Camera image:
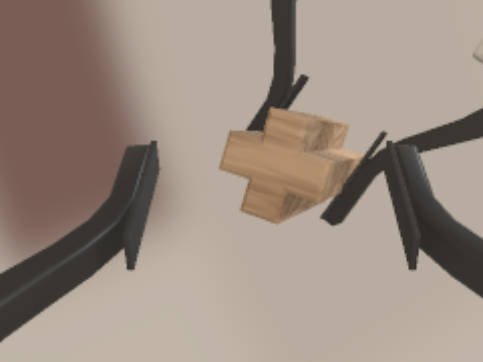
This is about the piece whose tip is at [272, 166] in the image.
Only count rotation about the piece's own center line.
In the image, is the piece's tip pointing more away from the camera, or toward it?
Toward
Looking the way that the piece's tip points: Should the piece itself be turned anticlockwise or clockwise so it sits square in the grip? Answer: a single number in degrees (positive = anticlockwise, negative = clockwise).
18
